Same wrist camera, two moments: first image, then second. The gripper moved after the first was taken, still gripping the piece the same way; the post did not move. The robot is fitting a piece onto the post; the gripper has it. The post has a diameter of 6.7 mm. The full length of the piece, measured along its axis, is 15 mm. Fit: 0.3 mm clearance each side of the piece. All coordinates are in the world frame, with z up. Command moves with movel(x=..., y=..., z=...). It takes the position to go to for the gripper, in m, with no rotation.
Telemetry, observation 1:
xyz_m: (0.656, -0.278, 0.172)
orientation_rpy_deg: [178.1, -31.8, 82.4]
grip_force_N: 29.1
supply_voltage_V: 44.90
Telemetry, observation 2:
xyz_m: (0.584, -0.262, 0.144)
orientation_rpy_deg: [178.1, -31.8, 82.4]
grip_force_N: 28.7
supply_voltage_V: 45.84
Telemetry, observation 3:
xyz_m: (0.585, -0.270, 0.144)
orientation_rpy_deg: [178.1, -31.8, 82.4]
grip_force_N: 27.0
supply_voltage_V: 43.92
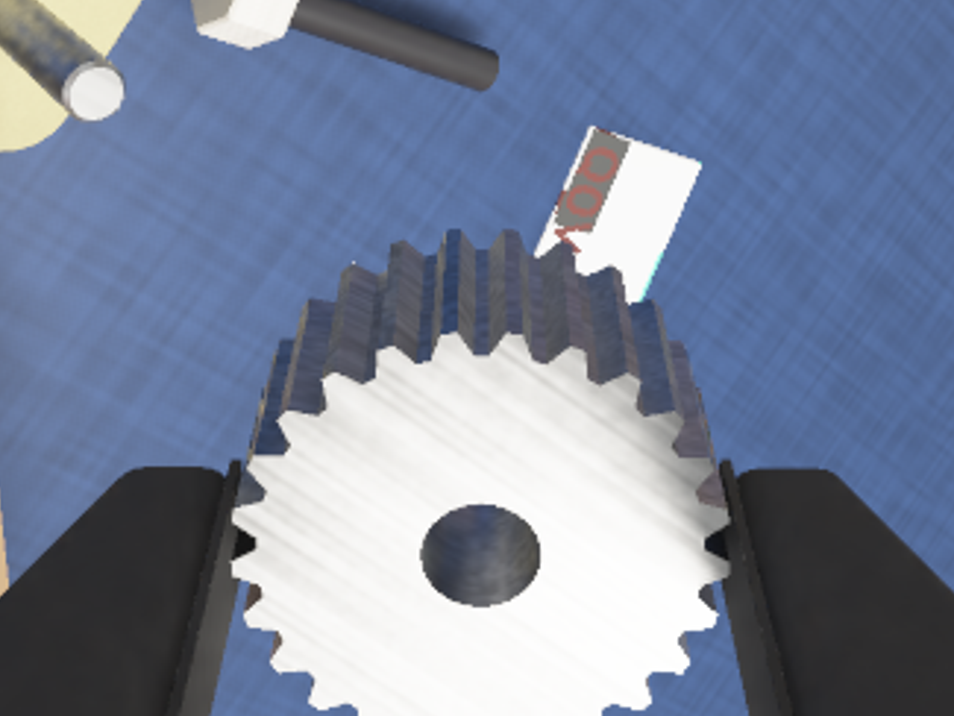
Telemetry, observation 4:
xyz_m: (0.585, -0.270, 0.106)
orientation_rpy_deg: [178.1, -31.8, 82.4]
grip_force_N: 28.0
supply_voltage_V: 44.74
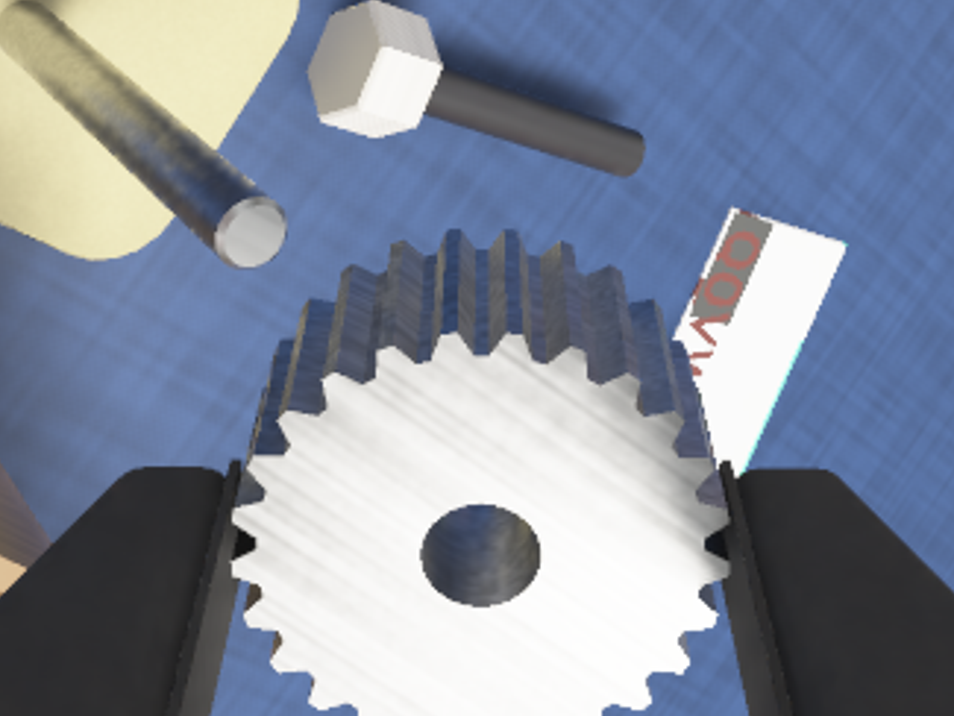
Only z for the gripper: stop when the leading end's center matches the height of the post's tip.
movel(x=0.585, y=-0.270, z=0.071)

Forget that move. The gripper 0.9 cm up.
movel(x=0.585, y=-0.270, z=0.115)

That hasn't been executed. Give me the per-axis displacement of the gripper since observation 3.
(0.000, 0.000, -0.038)
